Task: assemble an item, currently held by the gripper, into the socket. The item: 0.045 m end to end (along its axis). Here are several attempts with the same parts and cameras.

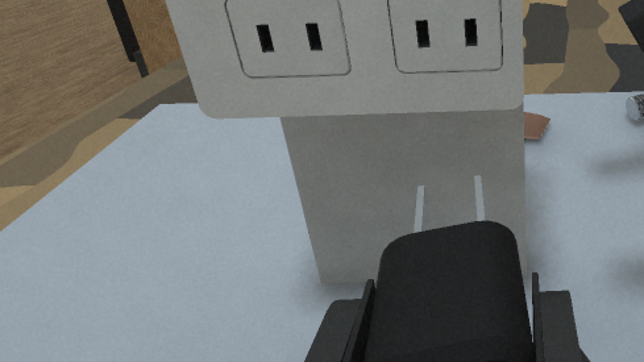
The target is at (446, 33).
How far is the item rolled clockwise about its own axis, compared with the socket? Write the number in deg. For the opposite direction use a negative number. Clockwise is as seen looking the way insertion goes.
-5

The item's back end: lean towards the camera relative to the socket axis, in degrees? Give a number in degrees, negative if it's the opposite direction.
2

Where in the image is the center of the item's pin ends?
(451, 190)

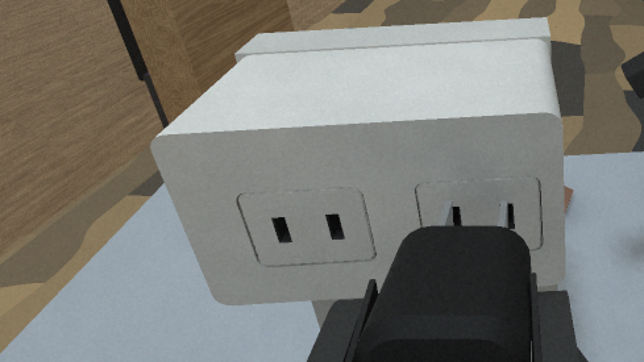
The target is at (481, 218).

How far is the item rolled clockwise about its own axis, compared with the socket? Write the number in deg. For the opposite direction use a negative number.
2

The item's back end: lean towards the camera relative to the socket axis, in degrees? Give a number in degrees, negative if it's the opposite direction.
12

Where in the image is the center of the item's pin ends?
(477, 212)

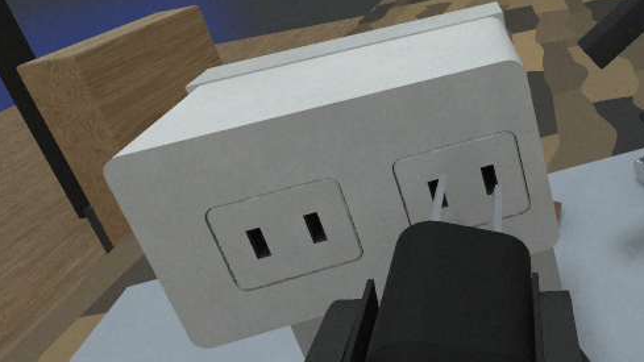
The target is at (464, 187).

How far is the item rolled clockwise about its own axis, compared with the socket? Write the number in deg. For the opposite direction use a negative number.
26

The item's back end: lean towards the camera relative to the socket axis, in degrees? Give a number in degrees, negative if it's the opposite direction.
-7

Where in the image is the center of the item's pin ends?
(468, 188)

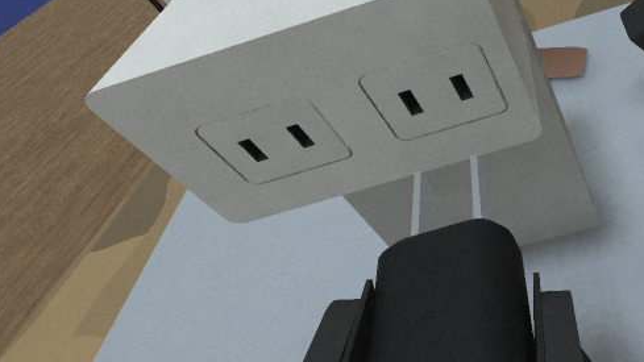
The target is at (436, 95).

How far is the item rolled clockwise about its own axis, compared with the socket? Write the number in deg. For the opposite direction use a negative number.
2

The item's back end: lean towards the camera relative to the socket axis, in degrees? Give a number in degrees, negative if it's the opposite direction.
1

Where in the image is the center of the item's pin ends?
(450, 170)

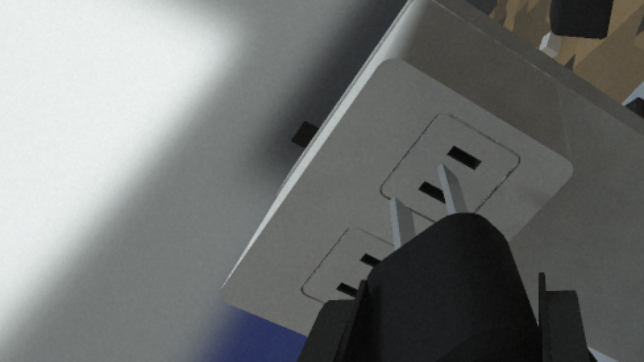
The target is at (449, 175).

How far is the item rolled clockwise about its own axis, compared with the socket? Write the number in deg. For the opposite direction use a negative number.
23

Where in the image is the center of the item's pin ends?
(424, 188)

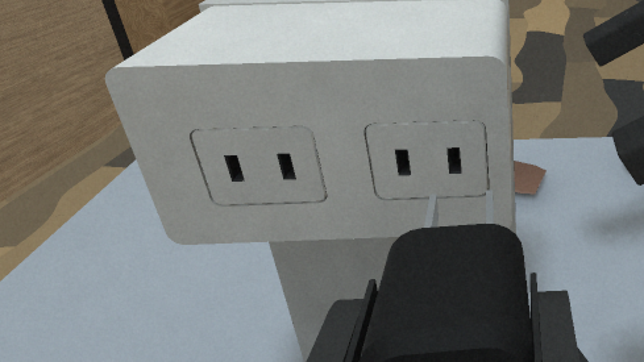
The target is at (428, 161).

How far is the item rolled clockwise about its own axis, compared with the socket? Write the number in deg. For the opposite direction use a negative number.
0

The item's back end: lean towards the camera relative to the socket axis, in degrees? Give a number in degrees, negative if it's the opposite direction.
8

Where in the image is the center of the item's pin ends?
(462, 203)

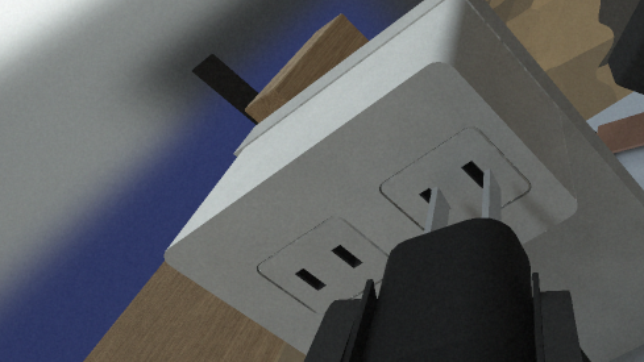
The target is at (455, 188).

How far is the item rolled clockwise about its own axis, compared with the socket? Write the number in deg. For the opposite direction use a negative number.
15

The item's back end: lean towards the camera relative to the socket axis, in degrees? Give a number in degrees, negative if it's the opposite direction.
0

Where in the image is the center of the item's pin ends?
(466, 187)

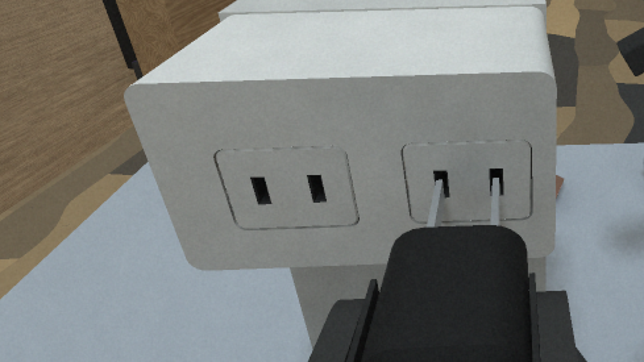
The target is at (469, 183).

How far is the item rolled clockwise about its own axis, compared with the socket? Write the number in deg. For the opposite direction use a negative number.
0

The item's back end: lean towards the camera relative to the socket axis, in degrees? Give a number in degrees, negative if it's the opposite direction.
0

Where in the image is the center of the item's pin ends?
(468, 188)
